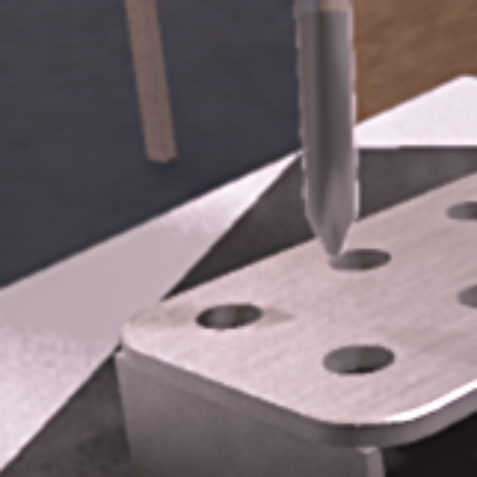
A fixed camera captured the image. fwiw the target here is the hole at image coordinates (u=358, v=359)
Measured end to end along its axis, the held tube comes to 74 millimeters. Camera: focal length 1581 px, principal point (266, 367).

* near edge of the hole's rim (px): (359, 374)
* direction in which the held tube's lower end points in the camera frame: [0.06, 0.91, 0.42]
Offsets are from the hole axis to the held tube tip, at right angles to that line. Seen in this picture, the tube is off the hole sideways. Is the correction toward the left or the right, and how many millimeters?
Toward the right, 2.4 mm
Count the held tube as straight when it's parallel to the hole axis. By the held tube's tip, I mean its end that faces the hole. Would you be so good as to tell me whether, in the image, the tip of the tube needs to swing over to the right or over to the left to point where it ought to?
It needs to swing 2.9° over to the right.
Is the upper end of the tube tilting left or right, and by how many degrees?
Right, 2.9 degrees
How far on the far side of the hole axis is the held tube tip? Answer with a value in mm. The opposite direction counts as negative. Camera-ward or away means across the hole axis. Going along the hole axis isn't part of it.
18.0
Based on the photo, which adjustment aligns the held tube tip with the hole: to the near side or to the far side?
near side
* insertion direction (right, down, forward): [0.11, 0.91, 0.40]
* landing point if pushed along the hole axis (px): (339, 318)
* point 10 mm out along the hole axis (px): (352, 301)
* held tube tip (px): (333, 258)
